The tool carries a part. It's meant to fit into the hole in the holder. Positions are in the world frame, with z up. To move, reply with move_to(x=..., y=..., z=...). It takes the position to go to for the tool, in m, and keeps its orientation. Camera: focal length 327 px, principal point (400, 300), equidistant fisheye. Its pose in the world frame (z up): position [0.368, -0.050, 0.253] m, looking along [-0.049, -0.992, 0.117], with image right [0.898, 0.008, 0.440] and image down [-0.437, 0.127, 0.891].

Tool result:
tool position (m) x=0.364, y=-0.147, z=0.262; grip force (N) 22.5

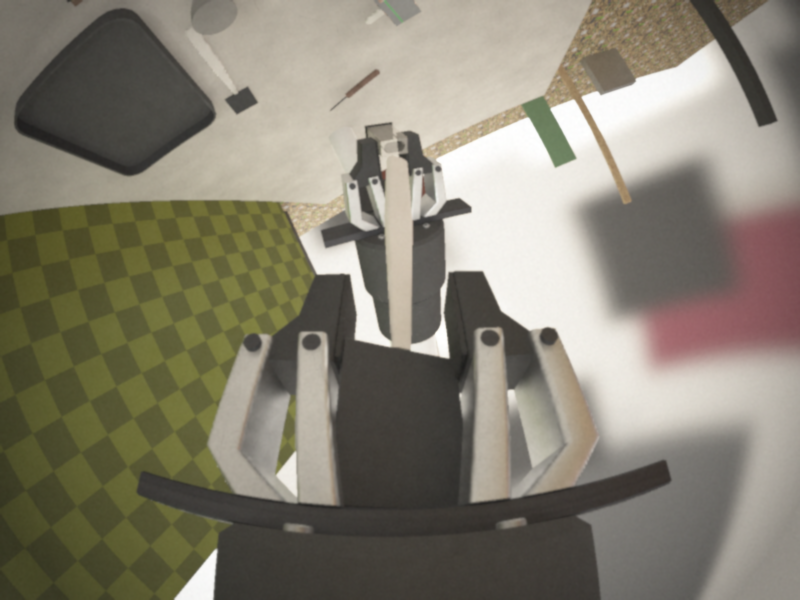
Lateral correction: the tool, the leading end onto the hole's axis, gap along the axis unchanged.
move_to(x=0.371, y=-0.151, z=0.266)

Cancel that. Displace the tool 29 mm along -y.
move_to(x=0.364, y=-0.176, z=0.262)
